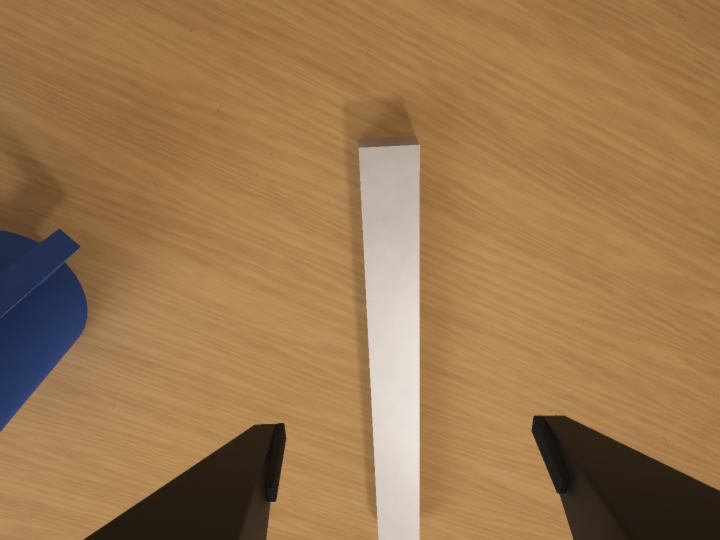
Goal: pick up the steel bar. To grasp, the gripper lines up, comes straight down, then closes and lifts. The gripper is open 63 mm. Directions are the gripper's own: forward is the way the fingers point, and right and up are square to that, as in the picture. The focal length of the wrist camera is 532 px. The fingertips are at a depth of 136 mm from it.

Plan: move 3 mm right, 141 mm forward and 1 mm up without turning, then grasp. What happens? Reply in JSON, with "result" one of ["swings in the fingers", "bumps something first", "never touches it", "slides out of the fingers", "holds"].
{"result": "swings in the fingers"}
